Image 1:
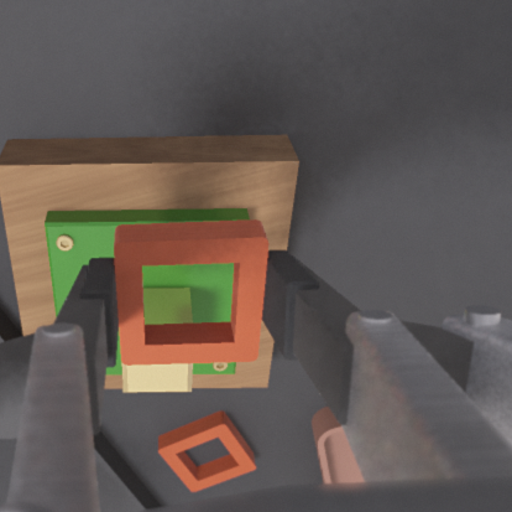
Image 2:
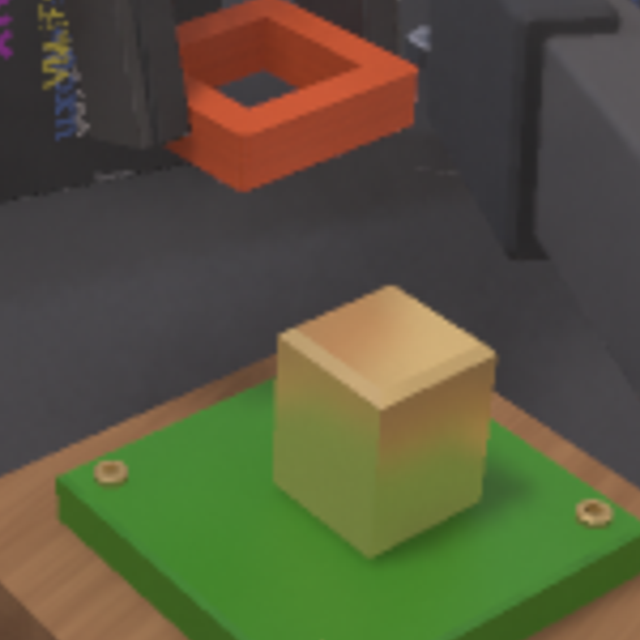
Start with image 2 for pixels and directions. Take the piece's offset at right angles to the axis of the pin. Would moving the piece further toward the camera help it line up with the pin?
Yes
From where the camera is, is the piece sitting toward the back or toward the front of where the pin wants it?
back
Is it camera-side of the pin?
No.
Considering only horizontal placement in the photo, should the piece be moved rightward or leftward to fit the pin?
It should be moved rightward.
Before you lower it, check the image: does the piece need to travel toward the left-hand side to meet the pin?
No
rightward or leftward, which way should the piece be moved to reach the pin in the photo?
rightward
